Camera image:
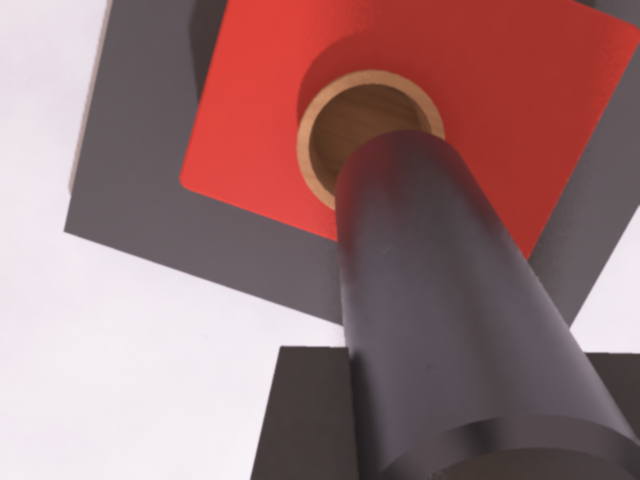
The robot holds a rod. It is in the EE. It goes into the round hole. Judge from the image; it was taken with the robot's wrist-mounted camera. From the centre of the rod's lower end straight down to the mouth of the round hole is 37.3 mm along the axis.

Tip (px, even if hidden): (401, 191)
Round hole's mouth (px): (370, 148)
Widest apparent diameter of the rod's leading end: 118 px
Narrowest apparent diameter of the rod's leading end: 104 px
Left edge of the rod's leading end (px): (342, 192)
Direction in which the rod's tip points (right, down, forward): [-0.01, -0.50, 0.87]
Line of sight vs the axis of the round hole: 10 degrees
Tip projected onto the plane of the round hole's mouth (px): (388, 161)
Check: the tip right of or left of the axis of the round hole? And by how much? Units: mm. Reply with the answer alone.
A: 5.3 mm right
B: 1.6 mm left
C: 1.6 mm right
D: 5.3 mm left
A
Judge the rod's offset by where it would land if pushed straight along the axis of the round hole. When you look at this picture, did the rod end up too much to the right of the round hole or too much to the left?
right
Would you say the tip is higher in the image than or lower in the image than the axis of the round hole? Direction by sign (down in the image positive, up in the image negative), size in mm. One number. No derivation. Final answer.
+4.0
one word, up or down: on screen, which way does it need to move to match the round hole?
up
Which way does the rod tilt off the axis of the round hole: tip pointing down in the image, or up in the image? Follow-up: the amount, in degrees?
Up, 11 degrees
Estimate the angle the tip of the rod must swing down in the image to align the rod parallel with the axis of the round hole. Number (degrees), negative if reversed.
+11
